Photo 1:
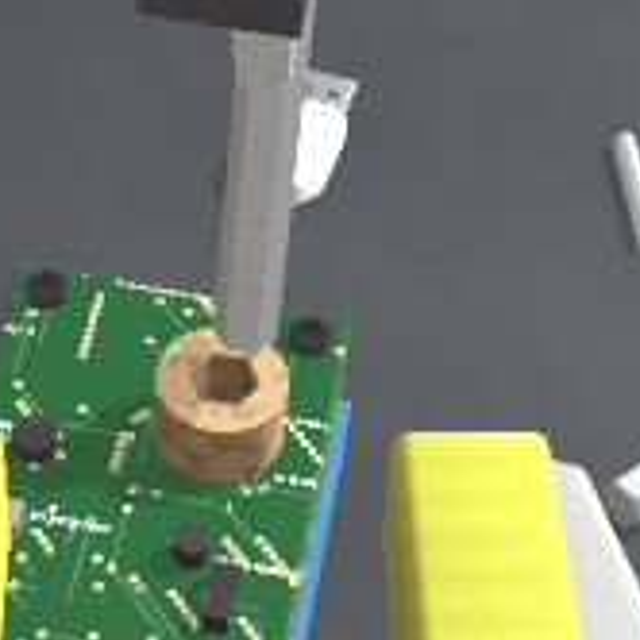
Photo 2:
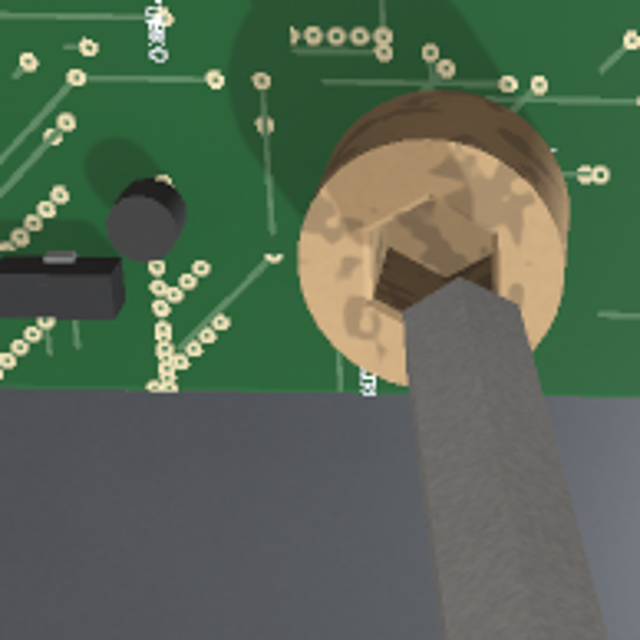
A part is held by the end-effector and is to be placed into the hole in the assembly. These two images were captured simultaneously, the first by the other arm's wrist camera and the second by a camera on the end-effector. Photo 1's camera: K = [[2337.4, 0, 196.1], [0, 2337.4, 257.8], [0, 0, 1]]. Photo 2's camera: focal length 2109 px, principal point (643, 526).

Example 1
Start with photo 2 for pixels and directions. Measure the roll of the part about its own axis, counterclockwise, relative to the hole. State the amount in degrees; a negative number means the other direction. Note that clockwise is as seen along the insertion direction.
+1

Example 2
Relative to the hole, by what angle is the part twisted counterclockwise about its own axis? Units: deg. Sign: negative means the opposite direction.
+1

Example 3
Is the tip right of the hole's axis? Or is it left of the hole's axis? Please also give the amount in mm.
3.1 mm right

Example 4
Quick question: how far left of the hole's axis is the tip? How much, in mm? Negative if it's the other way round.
-3.1

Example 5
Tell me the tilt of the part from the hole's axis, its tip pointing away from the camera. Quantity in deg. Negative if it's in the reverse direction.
+2

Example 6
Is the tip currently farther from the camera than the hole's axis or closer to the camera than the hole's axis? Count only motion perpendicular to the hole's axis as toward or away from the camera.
Farther

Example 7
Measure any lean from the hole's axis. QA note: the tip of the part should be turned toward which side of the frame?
Right

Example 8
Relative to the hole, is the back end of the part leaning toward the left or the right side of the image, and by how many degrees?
Toward the right side, 8 degrees

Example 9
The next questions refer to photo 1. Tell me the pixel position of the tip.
(244, 335)

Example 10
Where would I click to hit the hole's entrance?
(222, 378)

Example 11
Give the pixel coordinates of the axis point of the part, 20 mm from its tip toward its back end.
(255, 227)

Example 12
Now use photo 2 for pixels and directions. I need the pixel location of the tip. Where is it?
(461, 336)

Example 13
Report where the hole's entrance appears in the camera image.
(431, 268)

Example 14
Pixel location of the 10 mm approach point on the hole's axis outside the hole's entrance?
(418, 321)

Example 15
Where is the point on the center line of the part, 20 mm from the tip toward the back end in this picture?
(486, 460)

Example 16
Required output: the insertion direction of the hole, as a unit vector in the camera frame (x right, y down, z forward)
[0.00, -0.47, 0.88]

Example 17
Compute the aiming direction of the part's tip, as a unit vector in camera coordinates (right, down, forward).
[-0.15, -0.46, 0.87]

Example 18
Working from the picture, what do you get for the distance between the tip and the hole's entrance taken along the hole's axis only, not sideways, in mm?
7.2

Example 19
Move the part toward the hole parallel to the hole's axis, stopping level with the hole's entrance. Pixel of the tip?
(469, 297)

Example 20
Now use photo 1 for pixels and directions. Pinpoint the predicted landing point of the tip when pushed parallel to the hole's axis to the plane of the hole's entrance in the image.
(241, 367)
